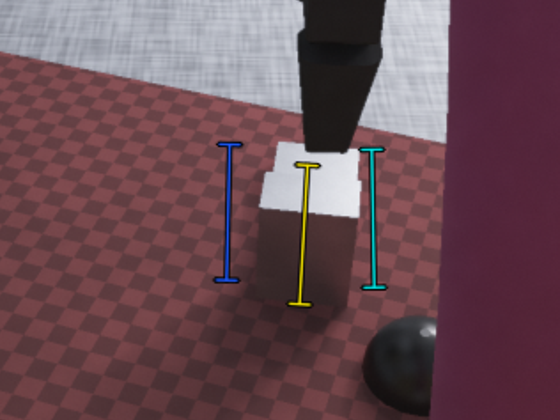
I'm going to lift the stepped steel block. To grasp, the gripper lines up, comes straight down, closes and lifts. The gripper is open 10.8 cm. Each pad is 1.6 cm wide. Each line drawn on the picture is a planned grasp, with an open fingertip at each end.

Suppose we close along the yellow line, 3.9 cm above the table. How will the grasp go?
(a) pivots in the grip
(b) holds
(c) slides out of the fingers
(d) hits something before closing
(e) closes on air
b
